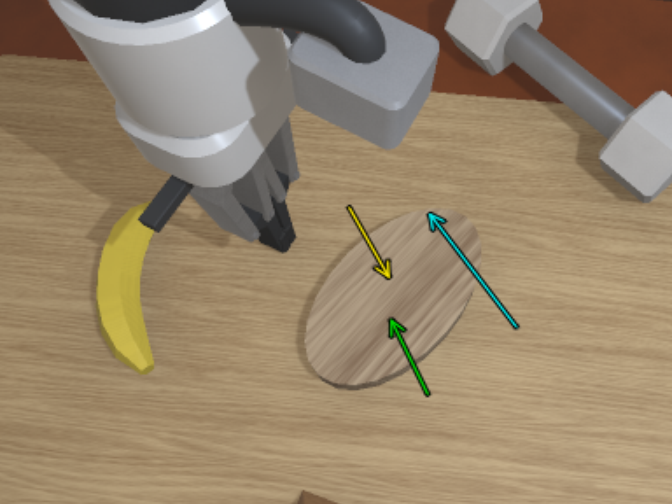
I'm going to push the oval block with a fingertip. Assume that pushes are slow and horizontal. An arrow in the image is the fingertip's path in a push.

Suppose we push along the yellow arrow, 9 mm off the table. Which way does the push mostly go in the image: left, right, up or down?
down

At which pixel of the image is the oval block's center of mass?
(396, 295)

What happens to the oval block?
It slides along with almost no turn.
